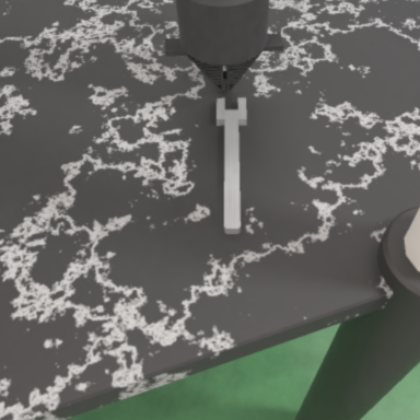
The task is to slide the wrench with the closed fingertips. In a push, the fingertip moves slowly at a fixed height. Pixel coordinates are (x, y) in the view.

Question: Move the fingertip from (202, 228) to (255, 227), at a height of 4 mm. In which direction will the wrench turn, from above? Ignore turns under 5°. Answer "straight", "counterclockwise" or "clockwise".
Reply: counterclockwise
